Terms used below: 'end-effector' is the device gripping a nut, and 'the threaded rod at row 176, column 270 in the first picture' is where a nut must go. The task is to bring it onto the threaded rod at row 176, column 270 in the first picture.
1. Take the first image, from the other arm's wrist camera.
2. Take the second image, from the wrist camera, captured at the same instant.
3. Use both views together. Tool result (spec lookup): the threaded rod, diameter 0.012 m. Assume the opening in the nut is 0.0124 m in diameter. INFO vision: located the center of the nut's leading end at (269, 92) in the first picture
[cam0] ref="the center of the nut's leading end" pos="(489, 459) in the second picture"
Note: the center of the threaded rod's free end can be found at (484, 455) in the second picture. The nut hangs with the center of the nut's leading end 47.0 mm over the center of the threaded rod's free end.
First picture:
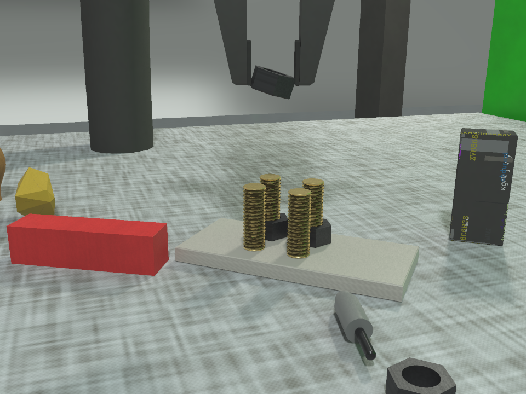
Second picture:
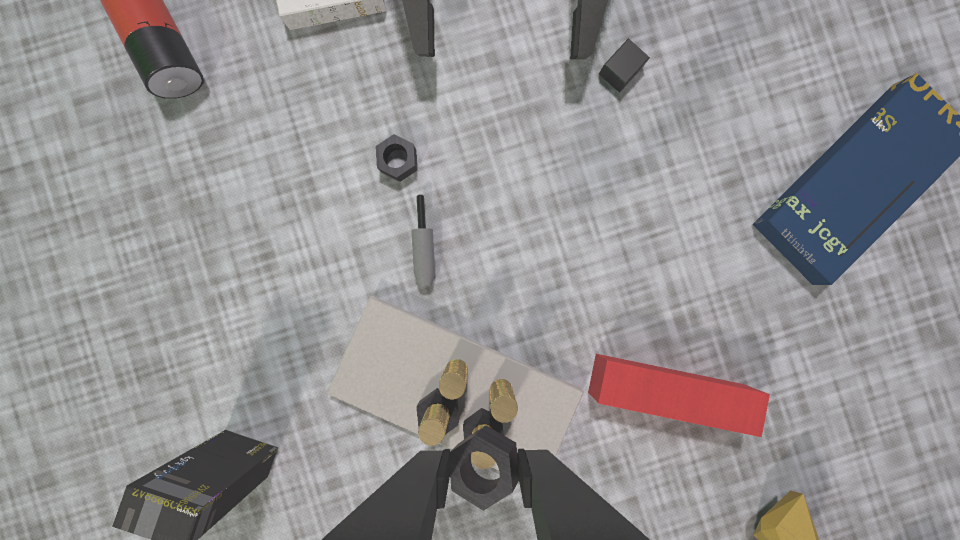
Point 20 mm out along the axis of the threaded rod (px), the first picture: (270, 140)
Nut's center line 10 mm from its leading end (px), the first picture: (275, 72)
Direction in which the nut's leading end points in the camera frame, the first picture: [-0.30, 0.91, 0.28]
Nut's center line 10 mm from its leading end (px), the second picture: (479, 472)
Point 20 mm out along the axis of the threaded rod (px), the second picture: (484, 476)
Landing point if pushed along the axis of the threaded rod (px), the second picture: (487, 415)
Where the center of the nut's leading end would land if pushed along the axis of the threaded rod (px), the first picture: (268, 184)

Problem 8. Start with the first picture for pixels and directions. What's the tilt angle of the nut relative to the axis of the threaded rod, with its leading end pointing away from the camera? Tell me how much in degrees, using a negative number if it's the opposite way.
0.1

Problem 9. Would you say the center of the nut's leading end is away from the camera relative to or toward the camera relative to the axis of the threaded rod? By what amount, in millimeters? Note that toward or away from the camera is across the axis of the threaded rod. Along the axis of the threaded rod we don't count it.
Toward, 17 mm

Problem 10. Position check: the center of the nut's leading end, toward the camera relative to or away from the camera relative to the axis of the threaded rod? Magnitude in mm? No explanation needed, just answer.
Toward, 17 mm

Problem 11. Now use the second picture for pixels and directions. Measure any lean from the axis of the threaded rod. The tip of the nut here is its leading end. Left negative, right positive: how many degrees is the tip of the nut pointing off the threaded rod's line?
16.9°

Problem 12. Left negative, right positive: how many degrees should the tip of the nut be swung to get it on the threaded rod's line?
-16.9°
